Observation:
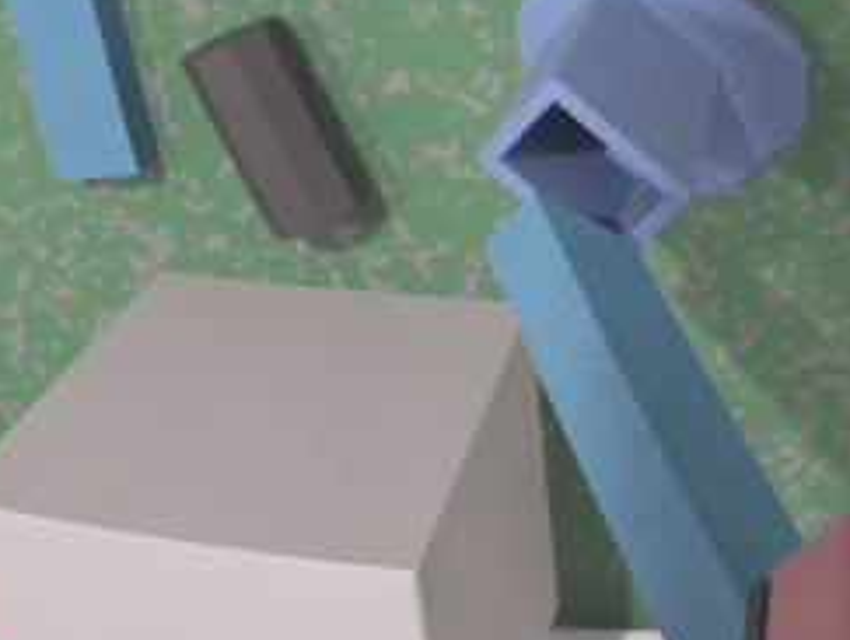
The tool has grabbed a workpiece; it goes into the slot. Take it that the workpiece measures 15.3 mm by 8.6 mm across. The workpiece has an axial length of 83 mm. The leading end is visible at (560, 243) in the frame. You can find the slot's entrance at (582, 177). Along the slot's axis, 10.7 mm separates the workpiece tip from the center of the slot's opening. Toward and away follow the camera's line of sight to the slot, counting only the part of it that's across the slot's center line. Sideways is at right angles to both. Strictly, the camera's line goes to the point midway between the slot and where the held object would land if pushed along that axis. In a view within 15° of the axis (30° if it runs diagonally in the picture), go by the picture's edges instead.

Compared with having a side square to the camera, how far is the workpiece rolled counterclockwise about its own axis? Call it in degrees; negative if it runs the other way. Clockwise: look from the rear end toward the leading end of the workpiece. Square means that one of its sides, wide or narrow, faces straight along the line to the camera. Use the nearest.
30
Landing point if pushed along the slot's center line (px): (575, 206)
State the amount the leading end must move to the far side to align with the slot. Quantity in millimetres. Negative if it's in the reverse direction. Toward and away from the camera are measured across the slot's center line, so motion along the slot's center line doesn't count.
-3.8
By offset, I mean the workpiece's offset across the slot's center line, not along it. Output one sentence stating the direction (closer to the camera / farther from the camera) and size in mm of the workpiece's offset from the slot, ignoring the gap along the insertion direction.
The workpiece is 3.8 mm farther from the camera.
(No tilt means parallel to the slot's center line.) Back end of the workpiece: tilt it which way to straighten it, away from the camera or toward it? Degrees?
Toward the camera, 6°
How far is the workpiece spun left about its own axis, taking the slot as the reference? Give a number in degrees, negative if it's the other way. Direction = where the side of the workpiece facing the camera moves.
0
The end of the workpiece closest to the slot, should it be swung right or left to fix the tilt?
It should be swung right.
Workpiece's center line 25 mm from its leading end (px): (636, 398)
